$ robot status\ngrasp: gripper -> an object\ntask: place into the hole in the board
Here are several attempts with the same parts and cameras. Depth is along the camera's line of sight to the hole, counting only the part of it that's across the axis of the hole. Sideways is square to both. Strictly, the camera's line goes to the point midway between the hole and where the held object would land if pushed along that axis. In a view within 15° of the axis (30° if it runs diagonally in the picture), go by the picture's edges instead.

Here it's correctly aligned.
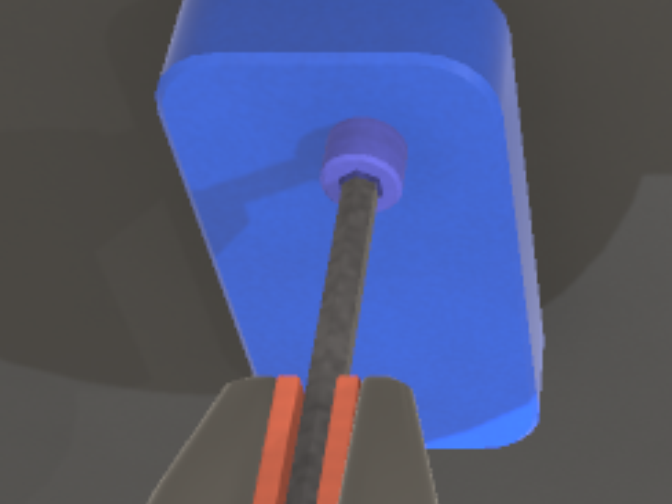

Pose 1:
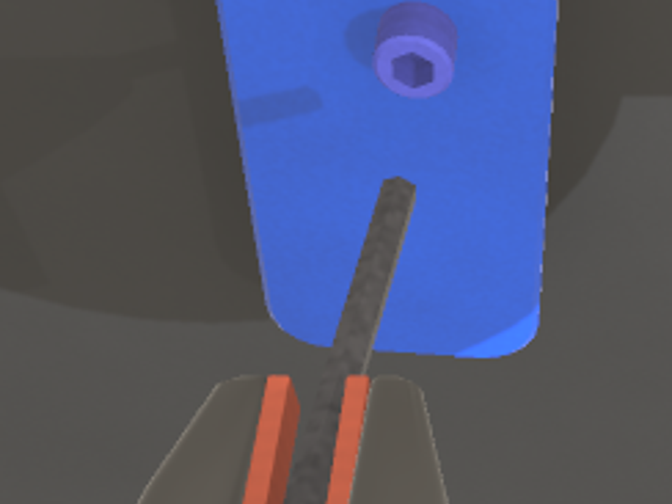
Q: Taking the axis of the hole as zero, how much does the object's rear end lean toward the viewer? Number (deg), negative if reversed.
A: -2

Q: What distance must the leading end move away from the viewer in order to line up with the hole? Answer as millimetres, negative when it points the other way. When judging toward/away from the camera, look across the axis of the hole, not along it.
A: -4.2

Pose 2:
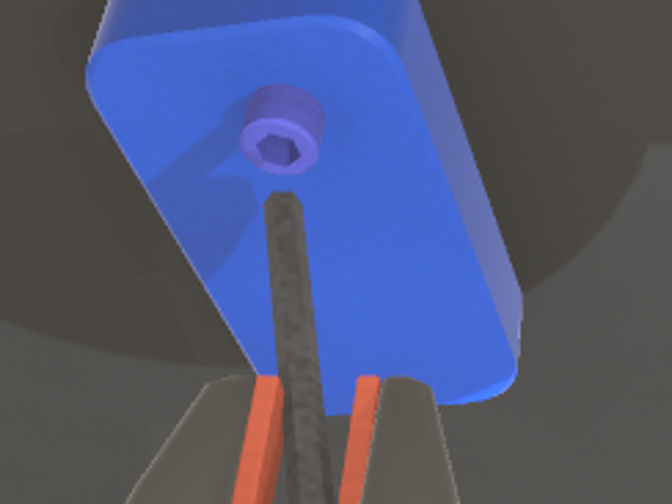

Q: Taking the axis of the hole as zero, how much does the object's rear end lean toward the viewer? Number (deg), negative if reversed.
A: 7

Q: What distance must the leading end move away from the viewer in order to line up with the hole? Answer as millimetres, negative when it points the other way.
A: 2.5

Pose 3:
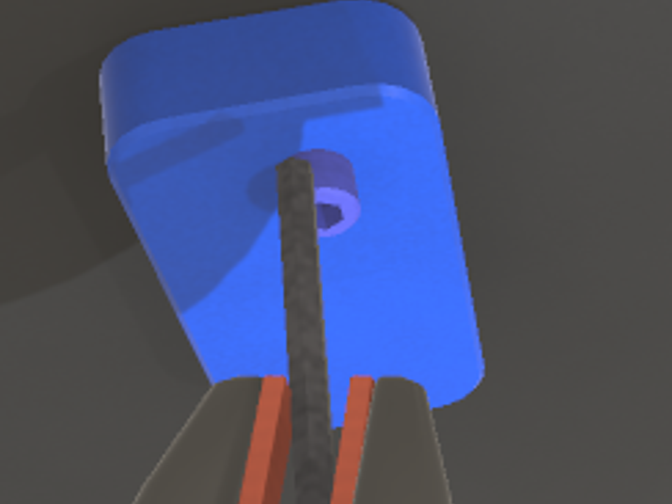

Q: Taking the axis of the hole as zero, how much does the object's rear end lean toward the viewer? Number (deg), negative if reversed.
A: 0

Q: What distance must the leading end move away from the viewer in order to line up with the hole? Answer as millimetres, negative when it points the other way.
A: 10.0

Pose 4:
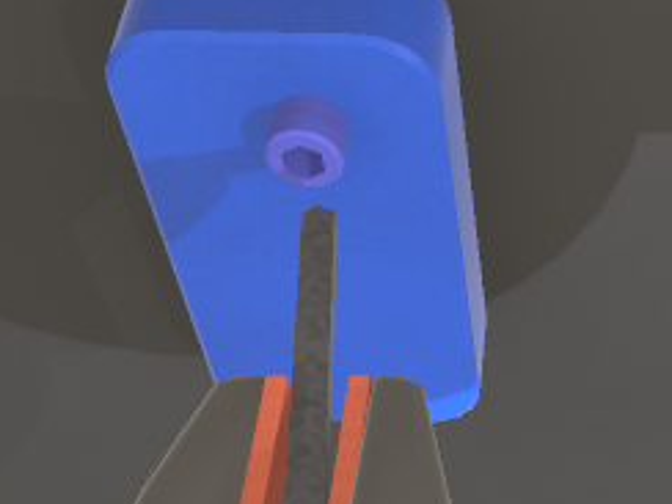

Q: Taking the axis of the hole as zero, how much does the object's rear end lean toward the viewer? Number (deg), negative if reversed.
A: 10

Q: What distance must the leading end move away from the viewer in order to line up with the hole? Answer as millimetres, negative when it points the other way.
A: -0.2

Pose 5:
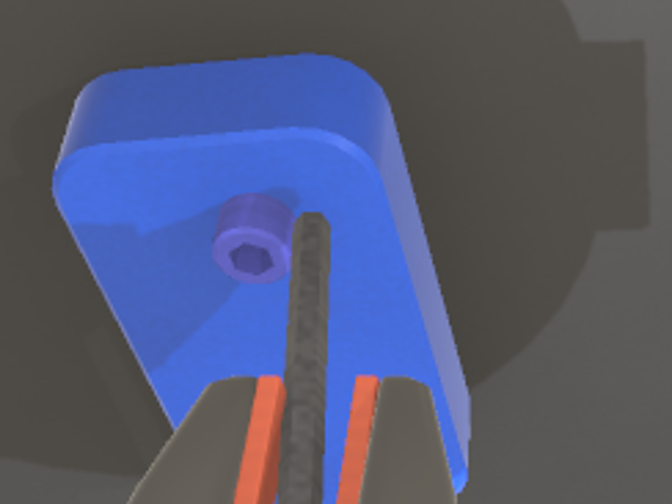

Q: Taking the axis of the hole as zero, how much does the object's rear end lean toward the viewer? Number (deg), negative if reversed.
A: 8

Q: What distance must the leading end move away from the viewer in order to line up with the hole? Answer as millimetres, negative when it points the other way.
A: 5.9

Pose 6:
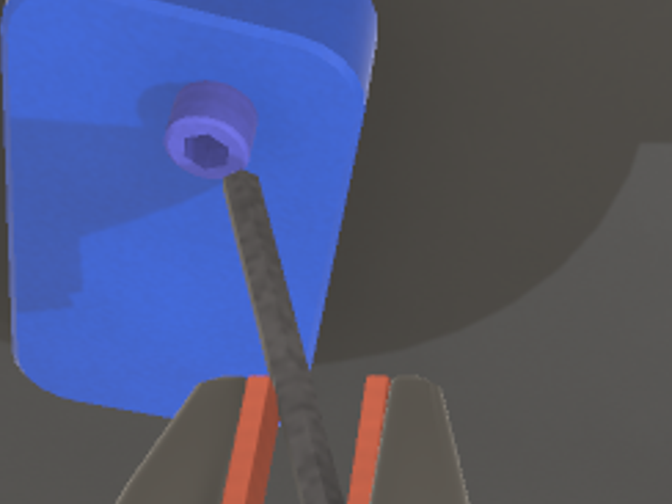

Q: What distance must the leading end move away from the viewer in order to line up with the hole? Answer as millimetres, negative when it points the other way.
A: -0.2

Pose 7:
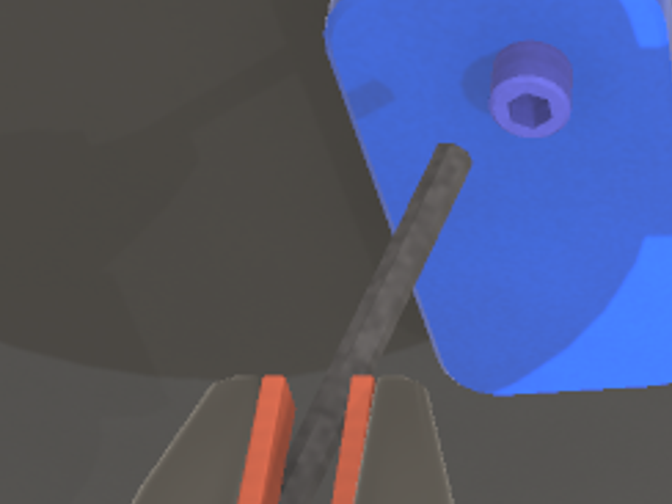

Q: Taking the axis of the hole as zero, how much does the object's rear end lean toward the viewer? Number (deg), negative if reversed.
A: -21

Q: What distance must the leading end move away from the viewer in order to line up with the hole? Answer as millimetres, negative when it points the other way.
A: 1.4
